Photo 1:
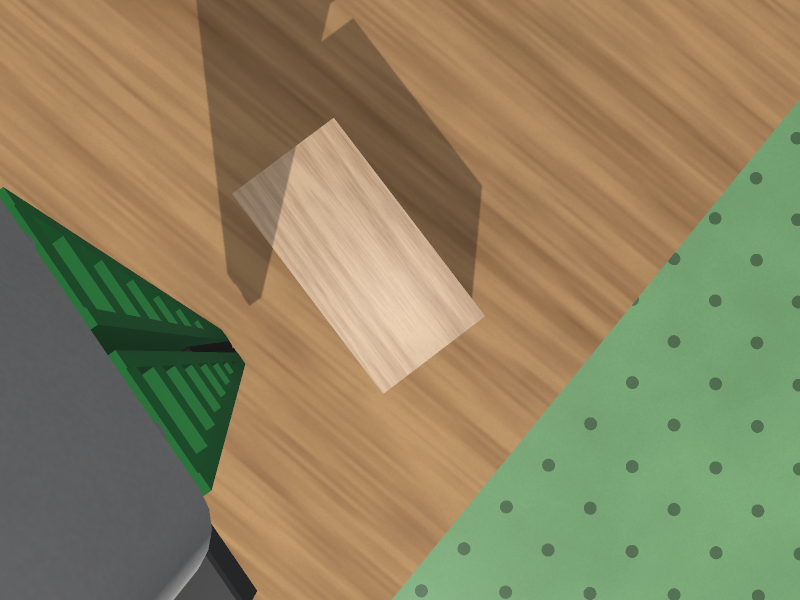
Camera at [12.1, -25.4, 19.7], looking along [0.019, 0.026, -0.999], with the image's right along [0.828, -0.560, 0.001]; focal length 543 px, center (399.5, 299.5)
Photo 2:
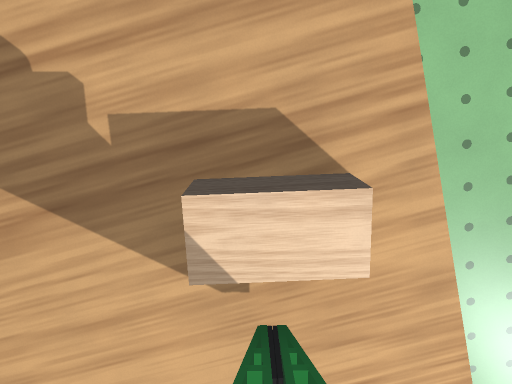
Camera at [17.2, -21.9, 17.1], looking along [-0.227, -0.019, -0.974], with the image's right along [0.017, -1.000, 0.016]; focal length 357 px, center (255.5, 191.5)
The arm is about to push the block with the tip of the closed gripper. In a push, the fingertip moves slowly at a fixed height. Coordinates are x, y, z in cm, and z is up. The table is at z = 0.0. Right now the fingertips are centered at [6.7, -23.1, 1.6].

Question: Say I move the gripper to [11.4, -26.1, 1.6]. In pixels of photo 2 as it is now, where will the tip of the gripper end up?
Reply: [338, 240]

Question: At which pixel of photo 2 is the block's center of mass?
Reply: [275, 224]

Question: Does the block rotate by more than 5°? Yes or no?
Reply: Yes
